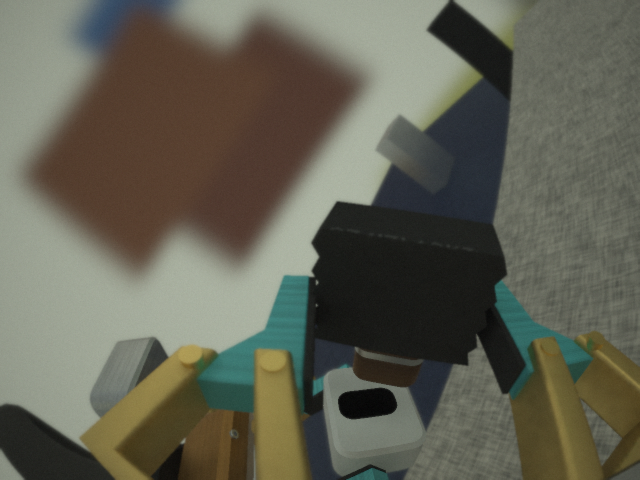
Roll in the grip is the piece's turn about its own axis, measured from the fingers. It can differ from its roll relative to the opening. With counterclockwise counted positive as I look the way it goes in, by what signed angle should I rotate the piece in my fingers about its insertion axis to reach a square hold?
16°
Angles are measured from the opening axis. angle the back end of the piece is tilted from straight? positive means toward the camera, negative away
+6°
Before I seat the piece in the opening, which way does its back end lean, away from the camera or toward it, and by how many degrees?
Toward the camera, by 6 degrees.
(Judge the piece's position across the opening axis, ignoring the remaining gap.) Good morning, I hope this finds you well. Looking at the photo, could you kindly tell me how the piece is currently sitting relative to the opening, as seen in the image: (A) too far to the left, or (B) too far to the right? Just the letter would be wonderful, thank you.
B
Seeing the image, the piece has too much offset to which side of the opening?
The right
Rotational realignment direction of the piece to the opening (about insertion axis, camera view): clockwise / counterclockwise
counterclockwise
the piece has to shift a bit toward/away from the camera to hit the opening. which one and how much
away, 9.0 mm
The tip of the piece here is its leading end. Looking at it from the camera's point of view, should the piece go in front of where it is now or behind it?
behind
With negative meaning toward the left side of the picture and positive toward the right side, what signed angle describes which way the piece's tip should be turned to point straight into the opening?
+2°
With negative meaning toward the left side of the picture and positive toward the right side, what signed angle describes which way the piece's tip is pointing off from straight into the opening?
-2°
